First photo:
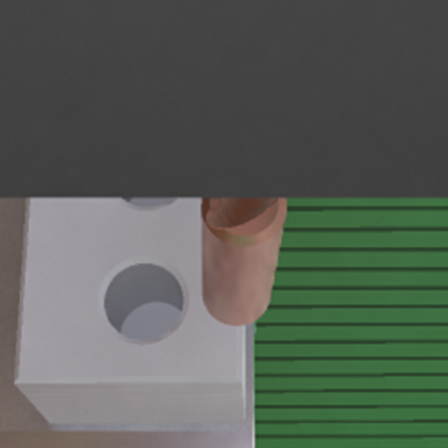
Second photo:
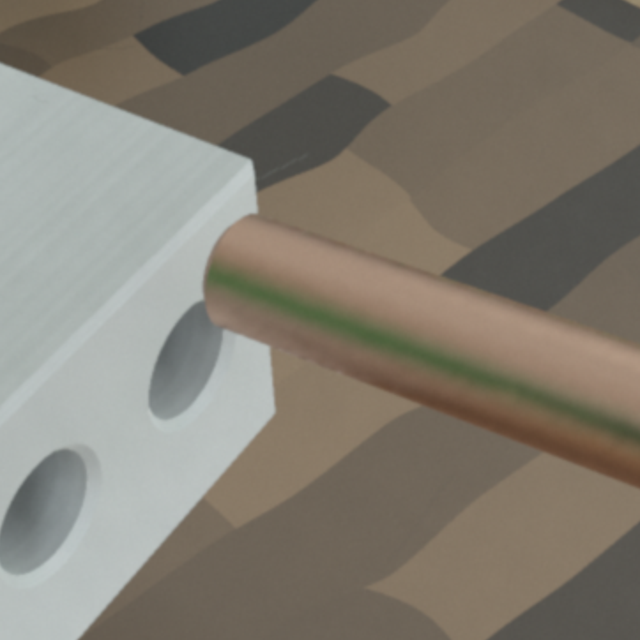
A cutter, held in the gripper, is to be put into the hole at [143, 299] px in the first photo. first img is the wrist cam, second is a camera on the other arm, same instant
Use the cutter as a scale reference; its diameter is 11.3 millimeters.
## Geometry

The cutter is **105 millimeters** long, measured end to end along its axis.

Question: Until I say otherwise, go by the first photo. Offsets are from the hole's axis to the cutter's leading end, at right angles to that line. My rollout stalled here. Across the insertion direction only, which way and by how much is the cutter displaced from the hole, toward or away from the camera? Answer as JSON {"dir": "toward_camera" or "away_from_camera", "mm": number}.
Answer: {"dir": "toward_camera", "mm": 4.1}
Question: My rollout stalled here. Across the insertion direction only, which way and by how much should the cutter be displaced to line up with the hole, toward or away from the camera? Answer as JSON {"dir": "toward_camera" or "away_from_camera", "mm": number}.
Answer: {"dir": "away_from_camera", "mm": 4.1}
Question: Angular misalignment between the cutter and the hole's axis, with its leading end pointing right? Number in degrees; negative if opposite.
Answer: -2
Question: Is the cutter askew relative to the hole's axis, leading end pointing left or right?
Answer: left
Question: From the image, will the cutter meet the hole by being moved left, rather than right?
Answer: Yes
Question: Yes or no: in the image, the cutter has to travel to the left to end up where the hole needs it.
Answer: Yes
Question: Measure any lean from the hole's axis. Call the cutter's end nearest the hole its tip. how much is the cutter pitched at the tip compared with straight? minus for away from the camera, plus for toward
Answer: -2°
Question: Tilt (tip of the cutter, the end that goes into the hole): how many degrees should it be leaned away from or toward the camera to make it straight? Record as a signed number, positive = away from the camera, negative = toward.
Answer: -2°
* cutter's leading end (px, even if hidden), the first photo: x=236, y=294
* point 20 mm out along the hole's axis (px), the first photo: x=131, y=265
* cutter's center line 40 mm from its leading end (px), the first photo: x=242, y=219
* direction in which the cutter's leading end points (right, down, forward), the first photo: [-0.05, 0.34, 0.94]
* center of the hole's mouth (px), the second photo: x=193, y=364
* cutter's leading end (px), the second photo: x=230, y=267
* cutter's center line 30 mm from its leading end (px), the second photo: x=515, y=371
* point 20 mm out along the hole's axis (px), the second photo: x=356, y=439
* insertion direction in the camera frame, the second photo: [-0.82, -0.41, 0.40]
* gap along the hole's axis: 5.8 mm
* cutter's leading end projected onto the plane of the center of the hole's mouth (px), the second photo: x=181, y=246
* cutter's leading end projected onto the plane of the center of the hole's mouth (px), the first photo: x=236, y=303
